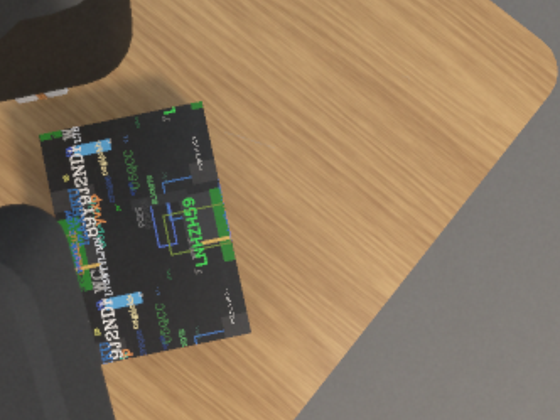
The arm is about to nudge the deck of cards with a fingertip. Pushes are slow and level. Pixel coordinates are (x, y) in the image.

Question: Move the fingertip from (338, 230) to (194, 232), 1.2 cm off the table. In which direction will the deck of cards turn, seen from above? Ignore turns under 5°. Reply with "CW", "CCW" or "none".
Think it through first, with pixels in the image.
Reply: In the image, it goes mostly left.
The center of mass is at (144, 232).
The push's line passes through the center of mass.
Pushing left, through the center of mass, slides it with almost no turn.
Answer: none
